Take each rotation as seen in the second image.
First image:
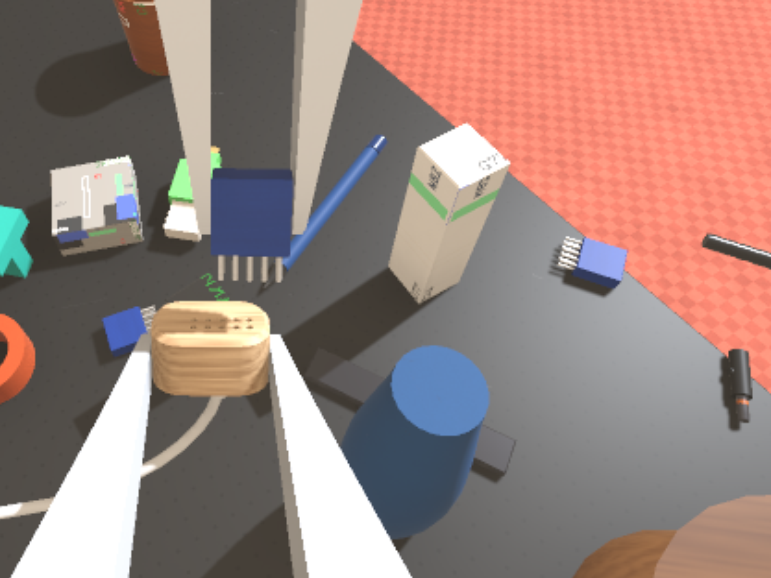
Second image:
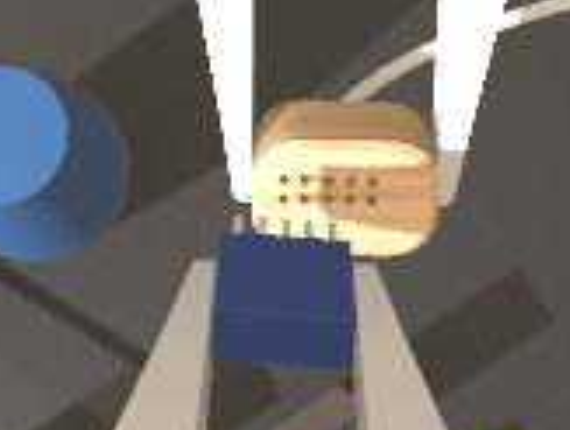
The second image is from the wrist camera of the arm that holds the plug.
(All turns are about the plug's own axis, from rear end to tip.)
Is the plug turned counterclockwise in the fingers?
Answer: No
